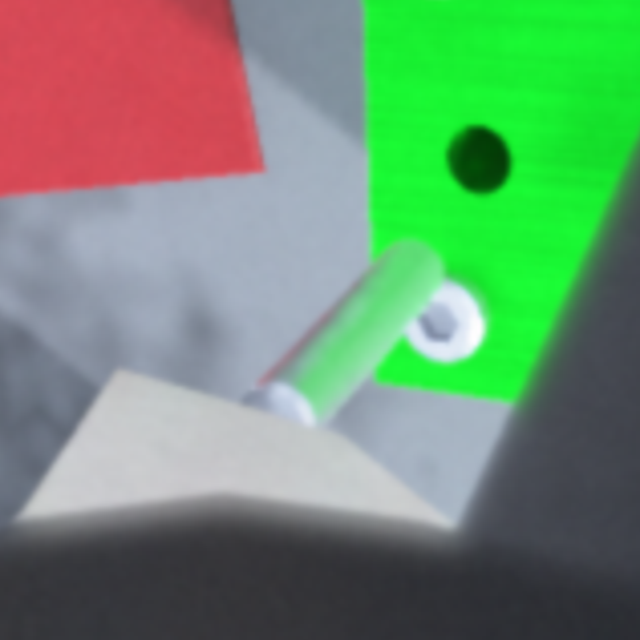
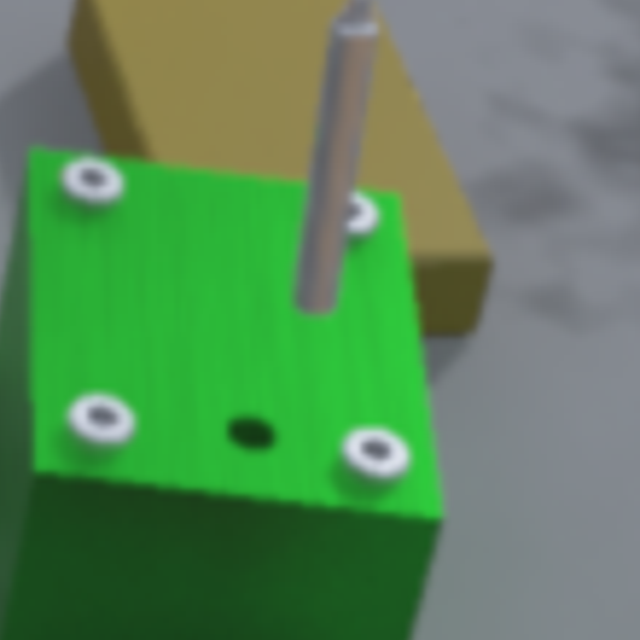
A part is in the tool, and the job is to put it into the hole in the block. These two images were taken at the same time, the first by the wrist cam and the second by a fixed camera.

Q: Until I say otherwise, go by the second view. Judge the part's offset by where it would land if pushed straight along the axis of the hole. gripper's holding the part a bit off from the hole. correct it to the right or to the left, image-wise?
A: to the left

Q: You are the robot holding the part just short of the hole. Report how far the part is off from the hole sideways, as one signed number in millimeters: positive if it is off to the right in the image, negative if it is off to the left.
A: +2.5 mm

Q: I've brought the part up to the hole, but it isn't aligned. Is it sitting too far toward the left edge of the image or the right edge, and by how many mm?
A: The right edge, 2.5 mm

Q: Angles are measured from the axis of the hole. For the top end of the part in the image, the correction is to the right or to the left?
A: right

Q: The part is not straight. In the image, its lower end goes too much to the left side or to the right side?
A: right

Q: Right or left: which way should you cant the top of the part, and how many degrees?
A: Right, 4 degrees

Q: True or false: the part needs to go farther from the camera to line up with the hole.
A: False

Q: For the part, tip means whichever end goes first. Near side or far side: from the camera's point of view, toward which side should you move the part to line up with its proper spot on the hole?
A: Near side

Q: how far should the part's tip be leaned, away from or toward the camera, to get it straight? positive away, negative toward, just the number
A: +11°

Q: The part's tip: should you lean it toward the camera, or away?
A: away

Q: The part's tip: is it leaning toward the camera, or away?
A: toward
